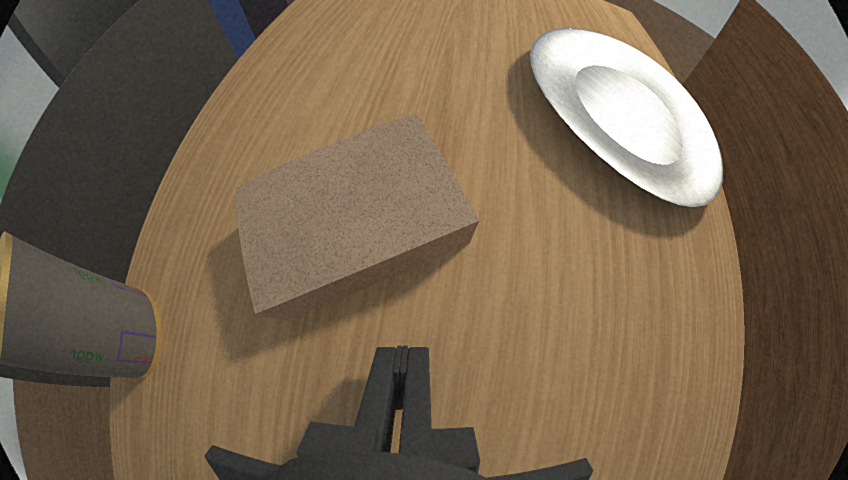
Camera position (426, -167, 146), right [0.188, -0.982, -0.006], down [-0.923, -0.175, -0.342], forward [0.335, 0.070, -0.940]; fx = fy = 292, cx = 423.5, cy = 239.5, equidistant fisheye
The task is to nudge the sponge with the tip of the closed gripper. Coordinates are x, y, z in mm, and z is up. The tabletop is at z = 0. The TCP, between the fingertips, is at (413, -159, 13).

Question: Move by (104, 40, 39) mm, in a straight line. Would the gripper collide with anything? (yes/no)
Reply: yes

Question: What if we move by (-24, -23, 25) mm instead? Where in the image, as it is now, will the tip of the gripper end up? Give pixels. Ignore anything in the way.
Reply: (447, 440)

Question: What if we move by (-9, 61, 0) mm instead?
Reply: (278, 350)
